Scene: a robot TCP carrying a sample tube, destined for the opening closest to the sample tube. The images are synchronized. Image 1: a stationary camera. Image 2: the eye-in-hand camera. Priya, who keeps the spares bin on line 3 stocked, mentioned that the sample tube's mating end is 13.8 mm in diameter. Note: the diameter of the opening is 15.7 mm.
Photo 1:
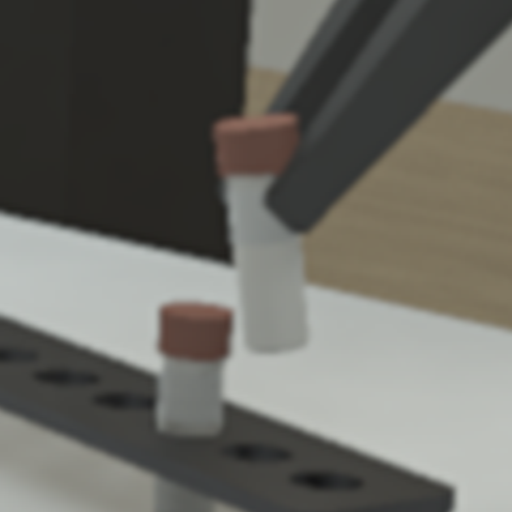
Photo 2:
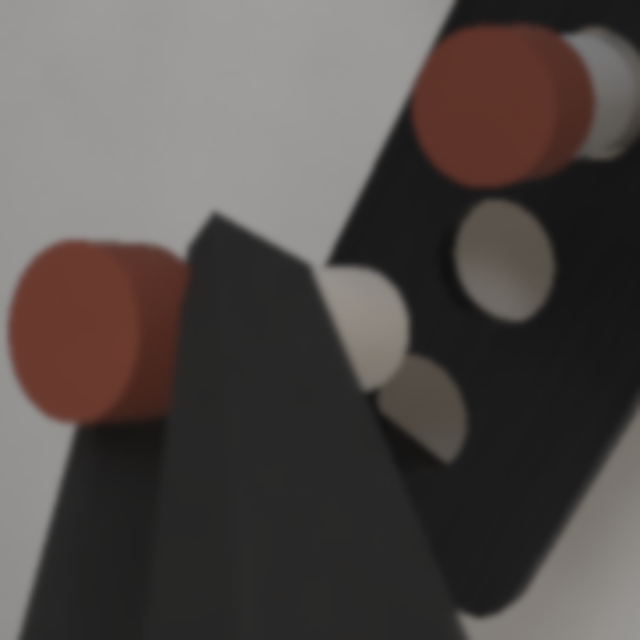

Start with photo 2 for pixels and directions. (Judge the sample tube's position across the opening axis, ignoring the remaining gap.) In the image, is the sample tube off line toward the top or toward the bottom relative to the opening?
Toward the bottom
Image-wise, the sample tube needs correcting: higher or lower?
Higher
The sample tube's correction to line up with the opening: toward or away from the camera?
Toward
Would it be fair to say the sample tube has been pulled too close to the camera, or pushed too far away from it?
pushed
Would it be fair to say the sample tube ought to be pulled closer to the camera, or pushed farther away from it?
pulled
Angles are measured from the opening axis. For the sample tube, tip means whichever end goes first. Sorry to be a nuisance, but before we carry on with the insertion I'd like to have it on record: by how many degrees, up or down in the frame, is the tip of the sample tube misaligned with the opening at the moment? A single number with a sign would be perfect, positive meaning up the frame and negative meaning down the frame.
-10°
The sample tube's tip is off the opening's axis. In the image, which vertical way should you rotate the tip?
Up
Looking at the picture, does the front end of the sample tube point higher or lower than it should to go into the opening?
lower
